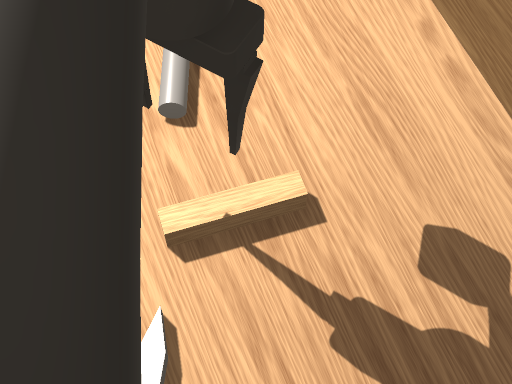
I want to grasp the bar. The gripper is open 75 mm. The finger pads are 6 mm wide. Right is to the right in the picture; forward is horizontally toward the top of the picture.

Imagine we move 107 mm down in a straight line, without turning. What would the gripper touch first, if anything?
The bar
